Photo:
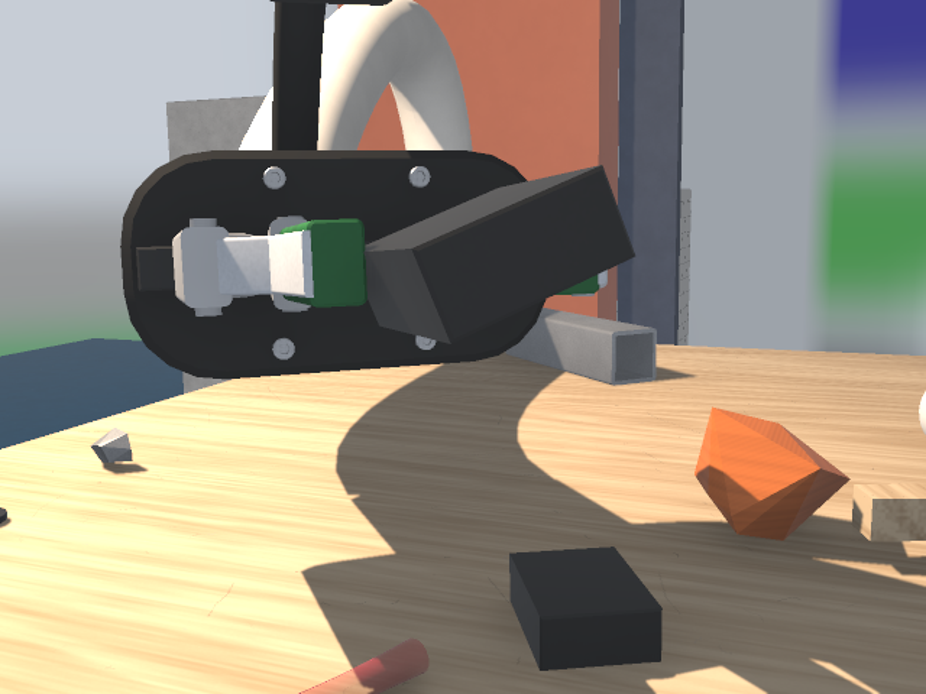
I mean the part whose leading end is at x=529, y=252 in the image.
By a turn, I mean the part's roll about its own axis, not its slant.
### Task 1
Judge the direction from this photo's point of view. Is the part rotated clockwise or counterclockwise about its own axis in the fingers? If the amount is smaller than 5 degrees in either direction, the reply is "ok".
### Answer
counterclockwise

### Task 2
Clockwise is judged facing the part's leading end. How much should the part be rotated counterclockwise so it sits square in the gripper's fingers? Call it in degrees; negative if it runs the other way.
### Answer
-21
